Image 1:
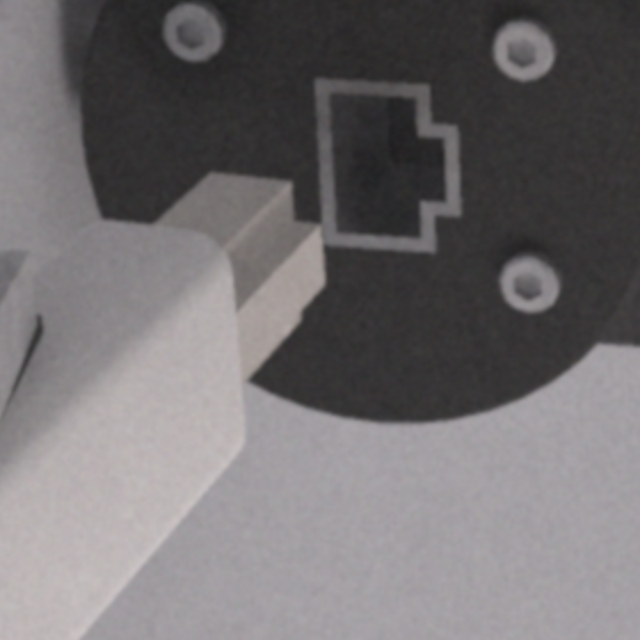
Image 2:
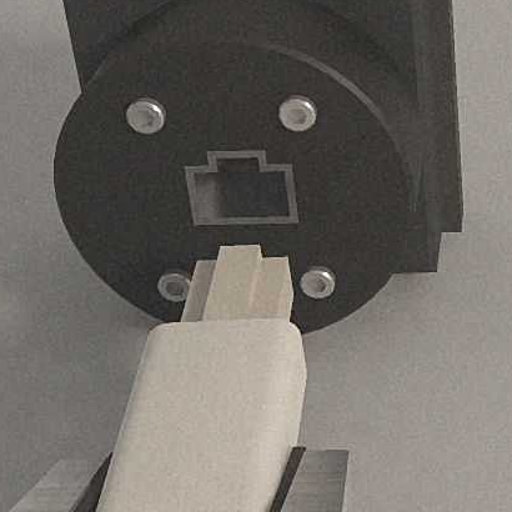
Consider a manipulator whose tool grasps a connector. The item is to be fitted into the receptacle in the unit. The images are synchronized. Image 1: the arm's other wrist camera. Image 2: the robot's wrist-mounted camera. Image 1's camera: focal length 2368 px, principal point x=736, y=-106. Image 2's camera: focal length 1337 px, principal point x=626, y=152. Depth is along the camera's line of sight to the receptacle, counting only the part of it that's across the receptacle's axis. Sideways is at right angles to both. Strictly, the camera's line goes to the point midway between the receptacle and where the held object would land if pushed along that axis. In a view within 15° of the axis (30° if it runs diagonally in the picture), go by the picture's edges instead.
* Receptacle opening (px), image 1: x=375, y=165
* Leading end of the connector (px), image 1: x=257, y=245
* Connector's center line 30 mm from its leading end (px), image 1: x=54, y=448
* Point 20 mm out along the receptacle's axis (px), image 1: x=293, y=271
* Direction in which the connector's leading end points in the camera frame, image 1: [0.25, -0.30, 0.92]
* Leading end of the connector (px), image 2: x=246, y=277
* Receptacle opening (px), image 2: x=242, y=194
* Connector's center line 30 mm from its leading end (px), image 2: x=209, y=444
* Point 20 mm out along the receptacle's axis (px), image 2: x=211, y=275
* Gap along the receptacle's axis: 11.8 mm
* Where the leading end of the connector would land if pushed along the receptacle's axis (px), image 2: x=262, y=230
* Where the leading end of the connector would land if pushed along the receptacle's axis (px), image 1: x=307, y=185
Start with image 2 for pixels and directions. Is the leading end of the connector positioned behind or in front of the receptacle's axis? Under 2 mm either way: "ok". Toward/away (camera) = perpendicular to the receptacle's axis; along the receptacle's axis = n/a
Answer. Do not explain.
Behind
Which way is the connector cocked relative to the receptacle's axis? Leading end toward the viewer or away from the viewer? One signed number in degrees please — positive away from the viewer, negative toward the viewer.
-4
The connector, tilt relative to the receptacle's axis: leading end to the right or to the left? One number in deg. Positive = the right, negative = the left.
-4
